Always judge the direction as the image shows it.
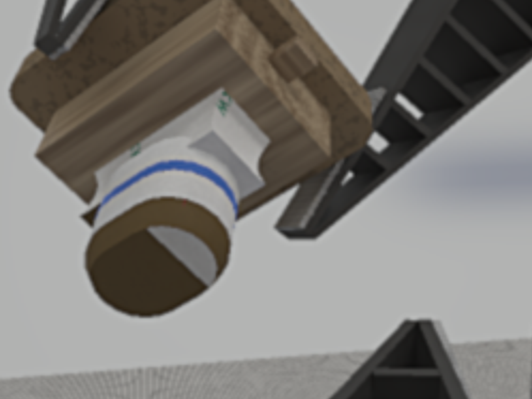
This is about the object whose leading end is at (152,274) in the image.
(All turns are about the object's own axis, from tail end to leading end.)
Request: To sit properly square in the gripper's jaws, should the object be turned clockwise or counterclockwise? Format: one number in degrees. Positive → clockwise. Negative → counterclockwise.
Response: -10
